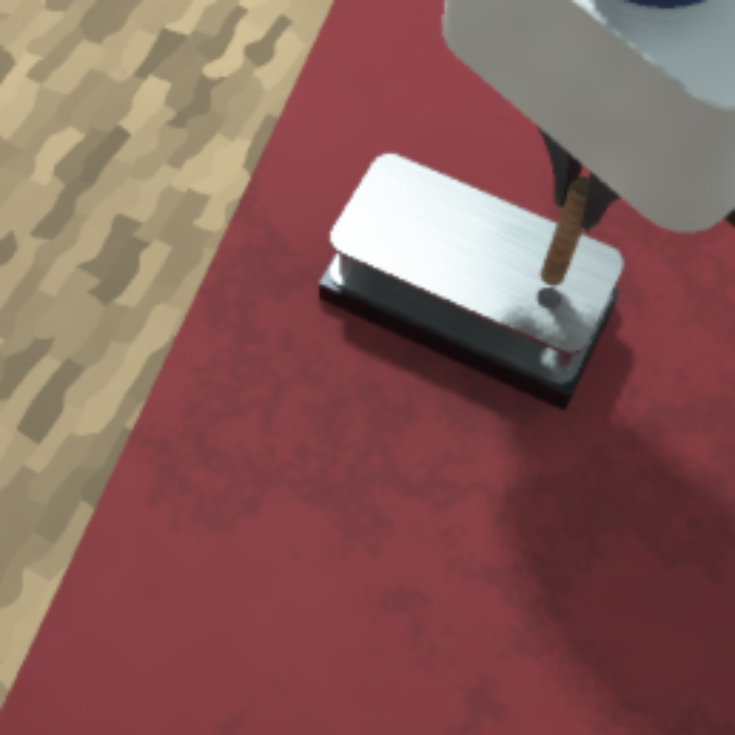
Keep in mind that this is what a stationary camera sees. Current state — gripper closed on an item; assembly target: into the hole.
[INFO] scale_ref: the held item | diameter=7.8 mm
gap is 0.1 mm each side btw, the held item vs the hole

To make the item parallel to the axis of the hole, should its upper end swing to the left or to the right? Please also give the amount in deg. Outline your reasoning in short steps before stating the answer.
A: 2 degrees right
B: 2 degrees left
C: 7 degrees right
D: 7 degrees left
Leading end at (552, 275)
50 mm back along its center line: (581, 193)
If it were straight, that would be at (576, 190)
The difference has a component of 6.5 px to the right
At about 3.53 px/mm, that's 6.5 / 3.53 = 1.8 mm
Its upper end leans asin(1.8 / 50) = 2° that way, so its leading end points to the left
So: B
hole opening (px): (548, 298)
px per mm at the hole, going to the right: 3.2
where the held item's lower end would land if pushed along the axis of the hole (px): (548, 289)
